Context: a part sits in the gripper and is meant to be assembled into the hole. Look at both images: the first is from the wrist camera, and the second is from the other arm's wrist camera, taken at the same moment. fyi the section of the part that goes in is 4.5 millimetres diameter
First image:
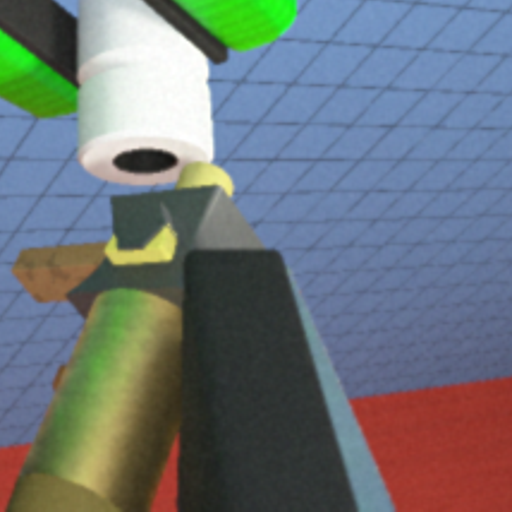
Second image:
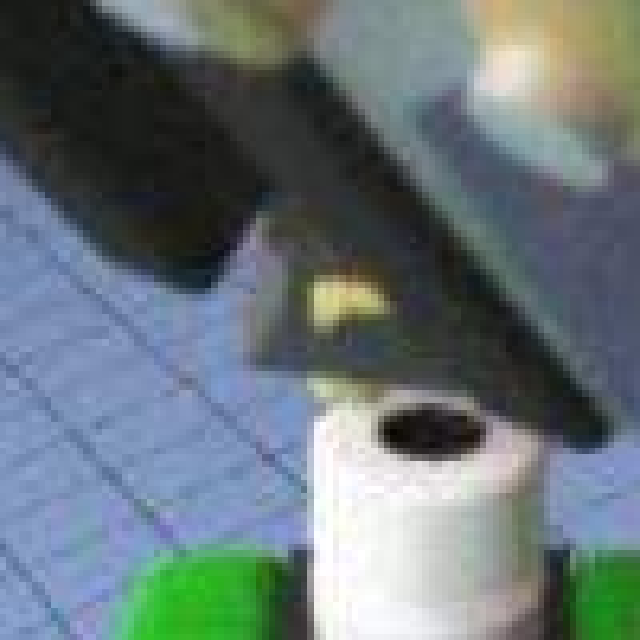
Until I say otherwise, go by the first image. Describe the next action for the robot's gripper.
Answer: Tilt the part's tail end 21 deg right and 17 deg away from the camera, pivoting on its tip. Shift the part 5.0 mm left. Then slide it straight in.
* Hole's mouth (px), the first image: (145, 161)
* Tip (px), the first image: (207, 179)
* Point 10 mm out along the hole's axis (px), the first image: (149, 282)
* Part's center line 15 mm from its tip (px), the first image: (146, 334)
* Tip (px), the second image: (350, 370)
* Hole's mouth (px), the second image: (431, 433)
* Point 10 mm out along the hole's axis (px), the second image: (434, 243)
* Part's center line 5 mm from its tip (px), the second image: (364, 309)
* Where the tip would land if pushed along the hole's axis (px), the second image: (350, 399)
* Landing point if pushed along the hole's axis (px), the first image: (206, 161)
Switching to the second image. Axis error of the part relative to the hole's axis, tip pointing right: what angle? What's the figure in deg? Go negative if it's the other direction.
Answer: -8
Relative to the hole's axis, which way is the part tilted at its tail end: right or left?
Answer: Right
